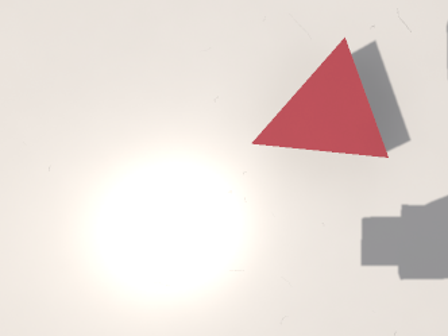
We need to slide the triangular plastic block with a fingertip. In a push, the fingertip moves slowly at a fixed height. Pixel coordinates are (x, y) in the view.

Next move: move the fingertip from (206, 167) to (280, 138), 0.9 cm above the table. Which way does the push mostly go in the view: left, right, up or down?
right

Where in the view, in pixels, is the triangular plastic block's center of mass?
(327, 117)

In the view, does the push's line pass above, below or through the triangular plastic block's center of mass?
Through it

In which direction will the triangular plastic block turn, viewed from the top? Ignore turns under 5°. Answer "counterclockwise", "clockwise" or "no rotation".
no rotation
